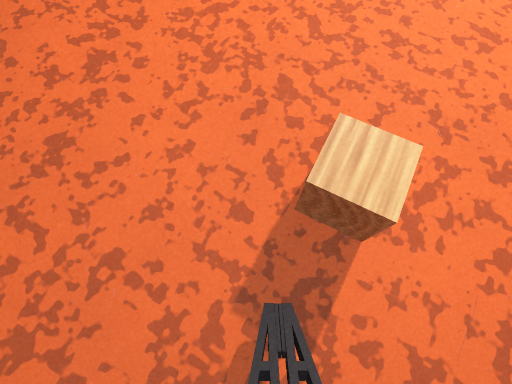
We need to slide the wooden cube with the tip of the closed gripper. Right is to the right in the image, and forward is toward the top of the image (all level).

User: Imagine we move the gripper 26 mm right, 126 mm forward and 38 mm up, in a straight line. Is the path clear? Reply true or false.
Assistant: false

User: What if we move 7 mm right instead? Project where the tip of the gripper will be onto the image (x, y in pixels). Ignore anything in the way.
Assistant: [293, 306]

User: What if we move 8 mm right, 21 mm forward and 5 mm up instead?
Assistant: [293, 258]
